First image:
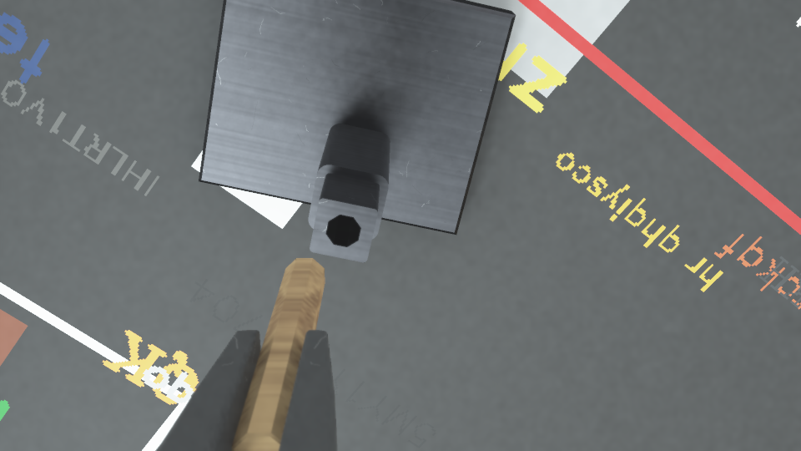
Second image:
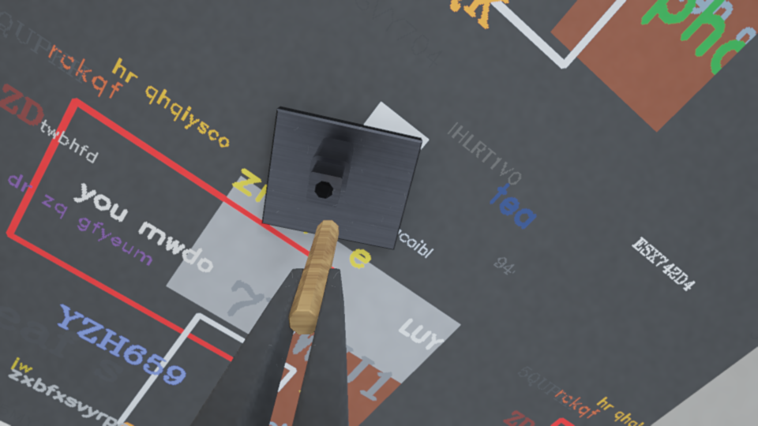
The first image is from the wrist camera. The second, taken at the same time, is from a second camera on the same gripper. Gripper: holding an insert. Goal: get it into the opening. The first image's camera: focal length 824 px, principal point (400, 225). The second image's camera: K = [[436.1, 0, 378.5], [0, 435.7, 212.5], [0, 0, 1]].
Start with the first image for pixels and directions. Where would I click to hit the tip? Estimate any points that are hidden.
(305, 274)
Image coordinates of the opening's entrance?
(343, 231)
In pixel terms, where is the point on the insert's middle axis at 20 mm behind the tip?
(291, 330)
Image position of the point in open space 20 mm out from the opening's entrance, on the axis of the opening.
(336, 271)
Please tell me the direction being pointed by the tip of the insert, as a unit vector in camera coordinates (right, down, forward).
[0.00, -0.38, 0.93]
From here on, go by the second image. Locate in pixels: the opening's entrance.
(323, 189)
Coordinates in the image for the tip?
(328, 229)
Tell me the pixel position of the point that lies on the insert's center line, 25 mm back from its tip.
(318, 266)
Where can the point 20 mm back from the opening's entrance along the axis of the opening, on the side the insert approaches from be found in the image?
(317, 208)
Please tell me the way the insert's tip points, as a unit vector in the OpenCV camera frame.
[0.00, -0.38, 0.93]
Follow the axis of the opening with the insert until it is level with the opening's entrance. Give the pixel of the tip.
(336, 198)
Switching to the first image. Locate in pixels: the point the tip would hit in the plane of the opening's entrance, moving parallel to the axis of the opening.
(320, 214)
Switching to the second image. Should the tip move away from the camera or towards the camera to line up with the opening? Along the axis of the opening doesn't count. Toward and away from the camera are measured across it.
towards
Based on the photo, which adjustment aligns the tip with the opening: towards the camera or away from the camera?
towards
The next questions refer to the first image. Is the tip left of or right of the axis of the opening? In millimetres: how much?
5.4 mm left
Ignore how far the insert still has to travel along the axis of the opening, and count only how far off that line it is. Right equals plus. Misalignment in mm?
-5.4 mm
